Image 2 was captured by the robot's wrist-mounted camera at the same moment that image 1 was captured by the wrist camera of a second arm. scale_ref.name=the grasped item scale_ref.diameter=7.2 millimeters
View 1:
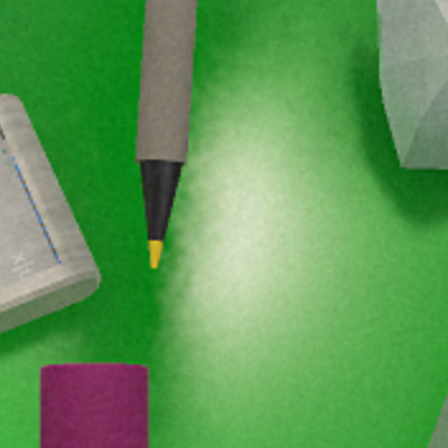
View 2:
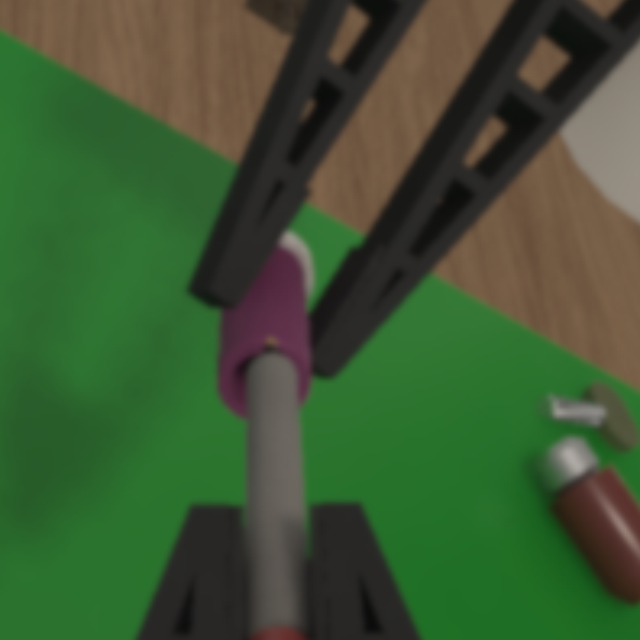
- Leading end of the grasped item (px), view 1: (154, 267)
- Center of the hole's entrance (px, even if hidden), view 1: (94, 366)
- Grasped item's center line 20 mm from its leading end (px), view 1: (163, 124)
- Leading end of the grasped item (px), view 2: (271, 340)
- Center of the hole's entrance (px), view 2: (263, 383)
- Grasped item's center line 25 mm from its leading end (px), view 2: (272, 405)
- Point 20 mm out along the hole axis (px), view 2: (263, 447)
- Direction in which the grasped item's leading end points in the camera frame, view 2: [0.01, -0.25, 0.97]
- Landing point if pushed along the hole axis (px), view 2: (270, 303)
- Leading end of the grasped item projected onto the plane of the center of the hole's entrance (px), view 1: (155, 361)
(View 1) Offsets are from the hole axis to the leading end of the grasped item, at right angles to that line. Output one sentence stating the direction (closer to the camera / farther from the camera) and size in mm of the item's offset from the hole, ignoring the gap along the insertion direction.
The item is 12 mm closer to the camera.
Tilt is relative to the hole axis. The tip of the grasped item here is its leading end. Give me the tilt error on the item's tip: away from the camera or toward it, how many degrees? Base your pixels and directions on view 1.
Away from the camera, 5°
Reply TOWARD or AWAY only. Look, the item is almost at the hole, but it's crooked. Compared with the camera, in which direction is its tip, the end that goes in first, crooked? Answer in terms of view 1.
AWAY
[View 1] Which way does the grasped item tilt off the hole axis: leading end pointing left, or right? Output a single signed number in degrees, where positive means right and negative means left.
-4
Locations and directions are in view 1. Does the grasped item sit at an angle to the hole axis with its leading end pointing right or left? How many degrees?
4° left
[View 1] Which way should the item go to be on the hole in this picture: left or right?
left
